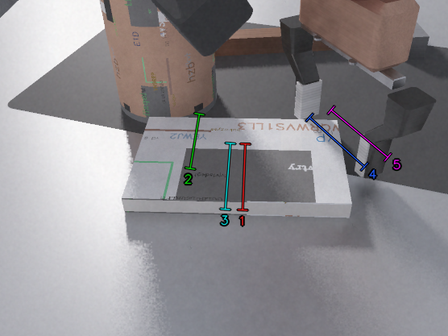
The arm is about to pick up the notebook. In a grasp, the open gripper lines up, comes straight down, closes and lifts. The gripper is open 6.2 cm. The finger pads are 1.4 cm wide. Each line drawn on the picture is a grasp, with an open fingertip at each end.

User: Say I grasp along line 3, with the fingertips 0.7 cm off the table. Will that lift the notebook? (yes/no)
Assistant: no
